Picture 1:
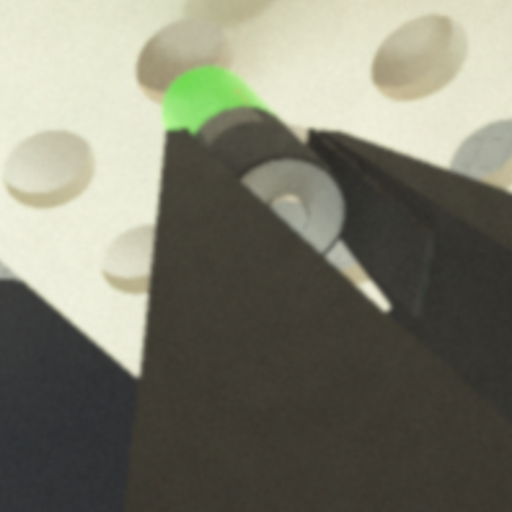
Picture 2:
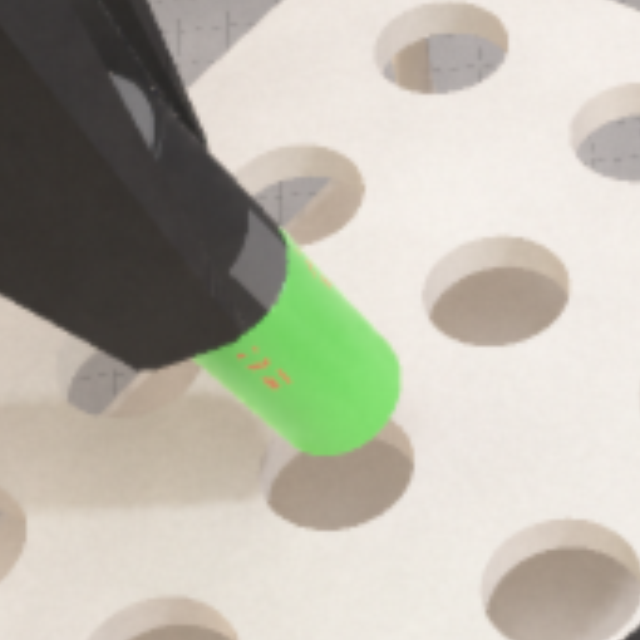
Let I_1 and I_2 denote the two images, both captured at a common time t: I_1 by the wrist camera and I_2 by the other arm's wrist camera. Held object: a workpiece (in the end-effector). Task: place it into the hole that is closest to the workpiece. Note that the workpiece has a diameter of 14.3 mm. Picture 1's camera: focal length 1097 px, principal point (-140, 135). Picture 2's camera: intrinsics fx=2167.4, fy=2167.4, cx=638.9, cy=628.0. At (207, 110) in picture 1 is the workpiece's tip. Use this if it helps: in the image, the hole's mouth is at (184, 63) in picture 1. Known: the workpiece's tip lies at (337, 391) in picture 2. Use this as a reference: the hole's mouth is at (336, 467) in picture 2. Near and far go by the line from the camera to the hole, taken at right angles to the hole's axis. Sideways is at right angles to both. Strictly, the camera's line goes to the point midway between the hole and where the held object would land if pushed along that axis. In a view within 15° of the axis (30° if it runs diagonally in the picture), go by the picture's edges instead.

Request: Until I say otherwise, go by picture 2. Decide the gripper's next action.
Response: Swing the workpiece's tail end 17° to the right and 11° away from the viewer, pivoting on its tip. Shift the workpiece 2.1 mm to the left. Then push it straight in.
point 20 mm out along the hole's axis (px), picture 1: (228, 125)
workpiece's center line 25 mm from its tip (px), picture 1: (239, 154)
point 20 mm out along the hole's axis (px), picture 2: (301, 341)
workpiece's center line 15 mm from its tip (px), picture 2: (272, 328)
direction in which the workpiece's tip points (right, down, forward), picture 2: [0.28, 0.29, 0.91]
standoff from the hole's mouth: 11.8 mm
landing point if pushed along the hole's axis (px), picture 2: (356, 463)
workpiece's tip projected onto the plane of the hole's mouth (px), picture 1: (182, 74)

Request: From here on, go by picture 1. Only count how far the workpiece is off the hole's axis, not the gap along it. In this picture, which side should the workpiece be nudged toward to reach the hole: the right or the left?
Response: It should be nudged toward the right.

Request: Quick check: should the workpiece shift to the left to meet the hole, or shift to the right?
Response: It should shift to the right.
